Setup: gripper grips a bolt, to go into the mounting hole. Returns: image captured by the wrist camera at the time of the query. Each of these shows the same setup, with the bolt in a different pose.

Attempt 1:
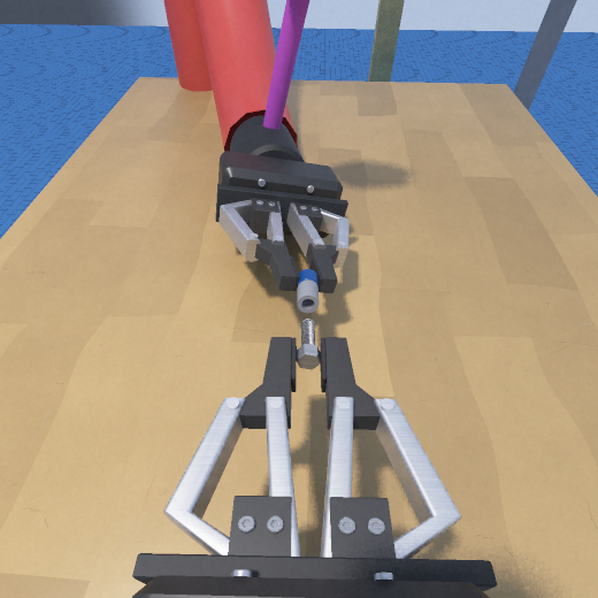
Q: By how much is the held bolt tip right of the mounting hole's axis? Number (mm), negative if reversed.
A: -0.2
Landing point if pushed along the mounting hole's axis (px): (307, 285)

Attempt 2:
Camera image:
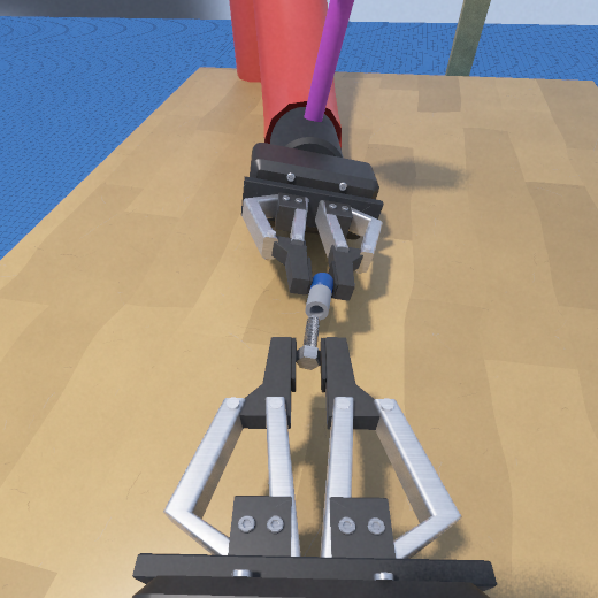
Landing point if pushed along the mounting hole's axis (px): (317, 299)
